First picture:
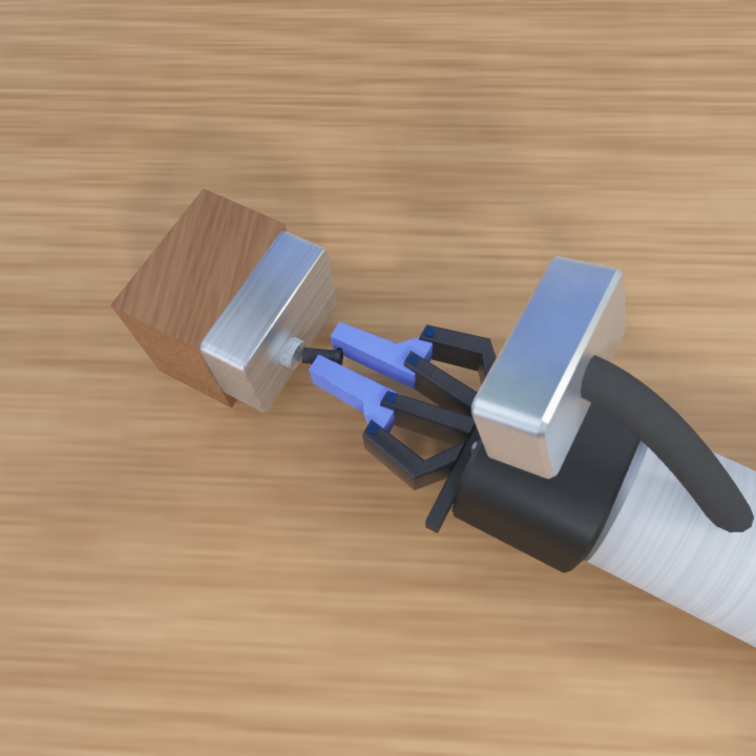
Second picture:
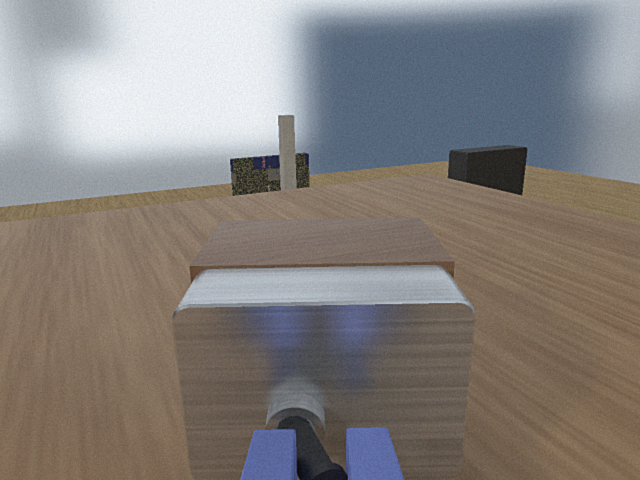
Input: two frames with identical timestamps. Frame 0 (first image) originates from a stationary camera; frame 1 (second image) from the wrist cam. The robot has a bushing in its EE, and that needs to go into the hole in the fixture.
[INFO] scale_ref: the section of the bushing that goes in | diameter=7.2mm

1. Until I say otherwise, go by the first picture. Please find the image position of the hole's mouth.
(298, 355)

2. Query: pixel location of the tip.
(303, 355)

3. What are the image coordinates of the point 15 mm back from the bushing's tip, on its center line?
(336, 358)

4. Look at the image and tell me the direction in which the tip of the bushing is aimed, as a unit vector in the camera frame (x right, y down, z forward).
[-0.99, -0.10, 0.12]

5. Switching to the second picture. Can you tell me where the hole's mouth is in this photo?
(294, 432)

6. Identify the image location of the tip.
(297, 436)

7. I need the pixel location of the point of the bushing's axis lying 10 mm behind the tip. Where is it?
(313, 467)

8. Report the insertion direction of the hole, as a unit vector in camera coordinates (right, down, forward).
[-0.01, -0.30, 0.95]

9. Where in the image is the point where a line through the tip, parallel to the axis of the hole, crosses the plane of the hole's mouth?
(298, 429)

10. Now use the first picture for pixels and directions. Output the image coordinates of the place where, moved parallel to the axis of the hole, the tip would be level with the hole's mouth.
(299, 353)

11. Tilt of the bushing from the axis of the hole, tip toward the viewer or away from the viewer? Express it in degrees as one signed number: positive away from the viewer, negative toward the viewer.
-6

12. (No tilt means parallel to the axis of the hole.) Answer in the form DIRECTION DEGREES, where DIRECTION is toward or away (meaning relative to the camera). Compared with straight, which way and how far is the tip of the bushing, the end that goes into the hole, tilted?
toward 6

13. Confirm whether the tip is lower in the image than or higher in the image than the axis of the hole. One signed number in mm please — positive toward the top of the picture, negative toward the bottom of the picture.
+1.0

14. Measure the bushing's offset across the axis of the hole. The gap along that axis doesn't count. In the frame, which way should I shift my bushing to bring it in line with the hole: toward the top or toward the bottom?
bottom

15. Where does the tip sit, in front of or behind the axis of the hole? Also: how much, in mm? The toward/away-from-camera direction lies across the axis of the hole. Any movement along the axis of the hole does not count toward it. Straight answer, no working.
In front, 0.7 mm

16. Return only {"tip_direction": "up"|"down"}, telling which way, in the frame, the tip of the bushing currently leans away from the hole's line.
{"tip_direction": "down"}

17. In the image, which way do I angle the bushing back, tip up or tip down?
Tip up
